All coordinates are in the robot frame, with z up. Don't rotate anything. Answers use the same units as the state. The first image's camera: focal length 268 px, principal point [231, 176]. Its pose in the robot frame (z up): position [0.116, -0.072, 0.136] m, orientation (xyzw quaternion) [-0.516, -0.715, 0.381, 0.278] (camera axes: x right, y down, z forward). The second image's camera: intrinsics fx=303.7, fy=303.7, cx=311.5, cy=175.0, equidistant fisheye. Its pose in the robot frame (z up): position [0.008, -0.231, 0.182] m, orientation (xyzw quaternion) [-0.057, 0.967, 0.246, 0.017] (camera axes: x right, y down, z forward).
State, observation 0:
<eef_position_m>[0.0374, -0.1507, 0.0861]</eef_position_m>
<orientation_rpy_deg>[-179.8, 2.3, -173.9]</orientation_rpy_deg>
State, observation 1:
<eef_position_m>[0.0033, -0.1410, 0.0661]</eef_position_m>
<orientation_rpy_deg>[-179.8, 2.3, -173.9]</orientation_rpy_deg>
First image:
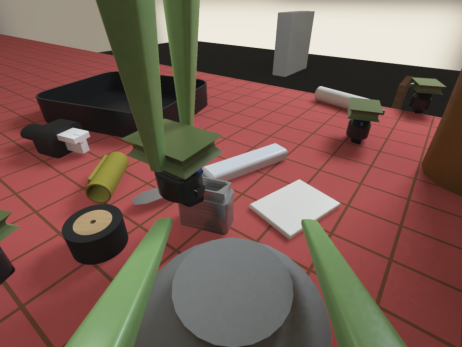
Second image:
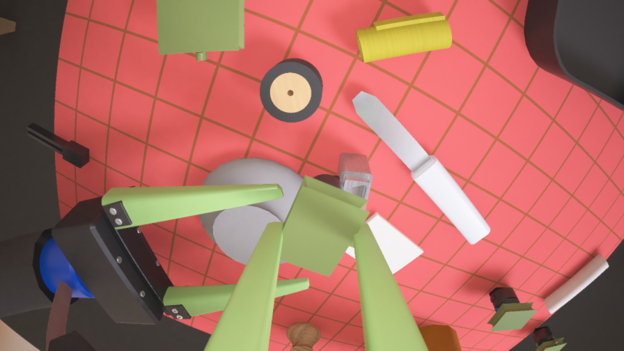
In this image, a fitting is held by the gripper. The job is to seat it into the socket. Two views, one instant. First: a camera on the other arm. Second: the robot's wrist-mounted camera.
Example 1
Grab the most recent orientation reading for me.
[-179.8, 2.3, -173.9]
